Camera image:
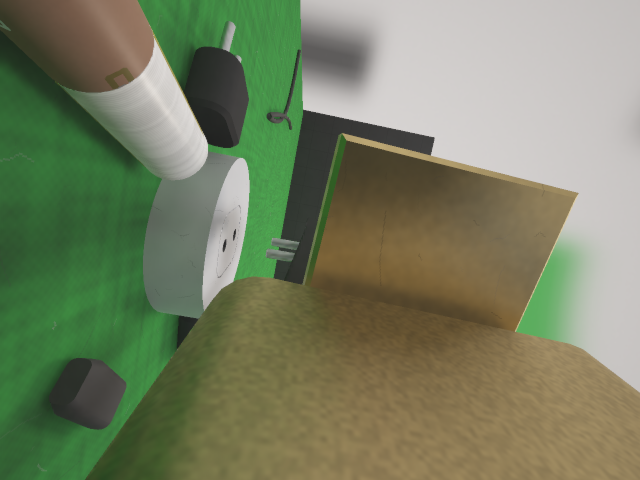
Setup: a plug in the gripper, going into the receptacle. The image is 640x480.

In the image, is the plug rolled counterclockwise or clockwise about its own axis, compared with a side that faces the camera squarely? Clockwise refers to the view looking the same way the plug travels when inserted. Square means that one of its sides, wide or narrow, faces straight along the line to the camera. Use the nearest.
counterclockwise
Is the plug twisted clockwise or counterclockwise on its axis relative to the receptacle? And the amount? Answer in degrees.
0°
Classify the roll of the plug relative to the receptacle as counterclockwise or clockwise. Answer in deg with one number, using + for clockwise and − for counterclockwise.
0
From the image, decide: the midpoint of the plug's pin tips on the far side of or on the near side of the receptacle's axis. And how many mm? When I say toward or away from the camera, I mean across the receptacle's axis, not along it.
Hard to tell from this view: somewhere between 7.0 mm to the near side and 3.0 mm to the far side. I'd look again from closer, or from another side.
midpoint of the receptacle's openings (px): [229, 239]
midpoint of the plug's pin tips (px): [269, 246]
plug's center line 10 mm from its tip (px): [289, 250]
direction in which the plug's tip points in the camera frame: [-0.98, -0.18, -0.06]
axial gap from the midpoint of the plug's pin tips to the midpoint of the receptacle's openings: 19.3 mm
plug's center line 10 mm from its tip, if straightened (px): [289, 250]
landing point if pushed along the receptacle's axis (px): [229, 239]
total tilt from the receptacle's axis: 0°
